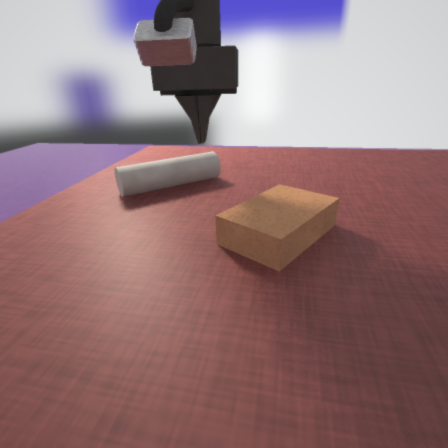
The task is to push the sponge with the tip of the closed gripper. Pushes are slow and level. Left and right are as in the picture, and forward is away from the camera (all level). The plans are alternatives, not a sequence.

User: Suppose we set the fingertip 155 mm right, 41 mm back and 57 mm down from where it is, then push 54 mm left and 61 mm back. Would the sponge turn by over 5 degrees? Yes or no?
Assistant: Yes

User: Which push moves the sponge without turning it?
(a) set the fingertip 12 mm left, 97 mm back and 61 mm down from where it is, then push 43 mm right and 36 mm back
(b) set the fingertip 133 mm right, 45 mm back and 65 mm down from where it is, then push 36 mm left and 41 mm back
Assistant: (b)
